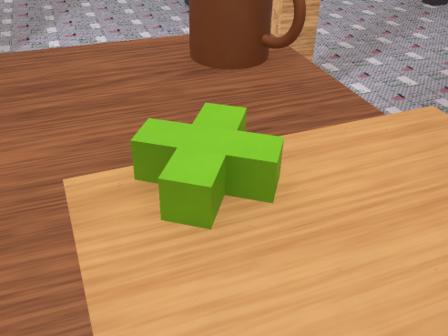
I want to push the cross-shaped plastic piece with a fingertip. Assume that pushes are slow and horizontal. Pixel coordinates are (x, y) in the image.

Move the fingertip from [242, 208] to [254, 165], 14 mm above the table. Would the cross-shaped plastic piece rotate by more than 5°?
Yes.
